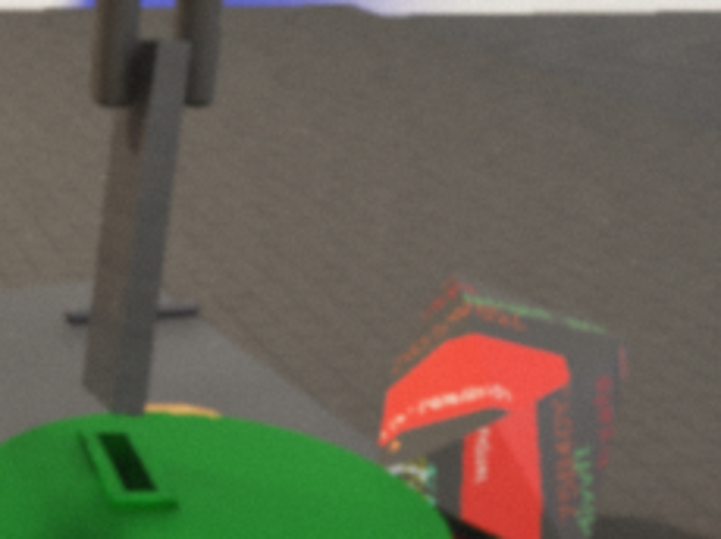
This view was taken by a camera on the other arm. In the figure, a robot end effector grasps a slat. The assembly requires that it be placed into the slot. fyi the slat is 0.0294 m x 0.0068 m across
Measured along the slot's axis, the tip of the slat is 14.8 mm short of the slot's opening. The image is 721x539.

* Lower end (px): (111, 400)
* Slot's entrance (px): (125, 460)
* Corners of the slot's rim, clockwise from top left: (95, 432), (125, 432), (158, 491), (125, 491)
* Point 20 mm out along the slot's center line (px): (131, 378)
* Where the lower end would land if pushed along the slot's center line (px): (107, 461)

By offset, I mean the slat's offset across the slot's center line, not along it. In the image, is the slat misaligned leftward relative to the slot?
Yes

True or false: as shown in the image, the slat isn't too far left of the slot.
False

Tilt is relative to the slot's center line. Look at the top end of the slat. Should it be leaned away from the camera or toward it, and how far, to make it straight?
Toward the camera, 12 degrees

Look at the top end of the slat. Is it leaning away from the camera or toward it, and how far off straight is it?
Away from the camera, 12 degrees

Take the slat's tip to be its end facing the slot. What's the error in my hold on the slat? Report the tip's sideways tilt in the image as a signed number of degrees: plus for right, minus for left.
-3°
